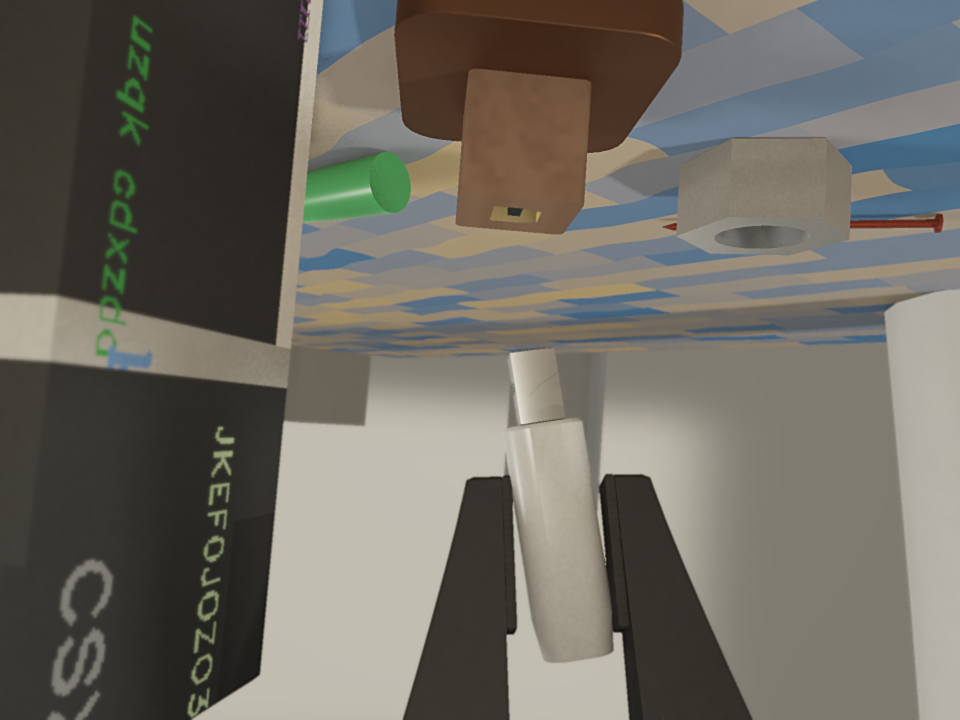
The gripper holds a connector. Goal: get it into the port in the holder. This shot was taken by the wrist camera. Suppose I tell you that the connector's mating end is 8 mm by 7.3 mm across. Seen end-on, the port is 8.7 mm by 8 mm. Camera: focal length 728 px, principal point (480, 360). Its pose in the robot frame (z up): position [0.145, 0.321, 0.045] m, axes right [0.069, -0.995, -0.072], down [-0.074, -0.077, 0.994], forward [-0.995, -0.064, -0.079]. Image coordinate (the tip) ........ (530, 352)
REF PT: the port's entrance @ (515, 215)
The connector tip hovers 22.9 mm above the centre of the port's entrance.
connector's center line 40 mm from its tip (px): (569, 598)
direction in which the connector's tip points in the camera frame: [-0.14, -0.98, 0.14]
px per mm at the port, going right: 5.9
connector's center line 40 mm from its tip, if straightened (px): (514, 597)
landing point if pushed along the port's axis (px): (539, 217)

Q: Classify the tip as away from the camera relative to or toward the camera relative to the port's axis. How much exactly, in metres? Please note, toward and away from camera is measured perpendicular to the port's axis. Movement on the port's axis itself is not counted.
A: away, 0.0005 m

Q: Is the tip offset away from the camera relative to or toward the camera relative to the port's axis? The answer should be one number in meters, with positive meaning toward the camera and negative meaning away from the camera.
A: -0.0005

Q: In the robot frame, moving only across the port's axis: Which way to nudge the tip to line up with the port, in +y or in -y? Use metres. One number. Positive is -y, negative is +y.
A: -0.0041

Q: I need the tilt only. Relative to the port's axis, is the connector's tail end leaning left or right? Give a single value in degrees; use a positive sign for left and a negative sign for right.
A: -13

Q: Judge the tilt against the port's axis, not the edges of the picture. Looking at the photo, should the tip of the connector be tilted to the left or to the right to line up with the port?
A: To the right.

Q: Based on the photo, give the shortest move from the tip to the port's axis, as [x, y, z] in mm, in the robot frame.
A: [0.1, 4.1, 0.0]

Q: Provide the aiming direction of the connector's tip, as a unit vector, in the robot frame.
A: [-0.08, 0.21, -0.97]

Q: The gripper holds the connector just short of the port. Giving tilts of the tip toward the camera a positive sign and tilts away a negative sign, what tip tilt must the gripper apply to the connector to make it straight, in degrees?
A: +3°

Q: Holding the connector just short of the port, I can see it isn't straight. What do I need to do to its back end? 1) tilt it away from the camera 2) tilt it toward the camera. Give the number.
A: 1

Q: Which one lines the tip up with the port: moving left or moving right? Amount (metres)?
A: left, 0.0041 m

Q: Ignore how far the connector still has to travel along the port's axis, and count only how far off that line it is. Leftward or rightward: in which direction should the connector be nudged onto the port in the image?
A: Leftward
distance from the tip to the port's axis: 0.0041 m
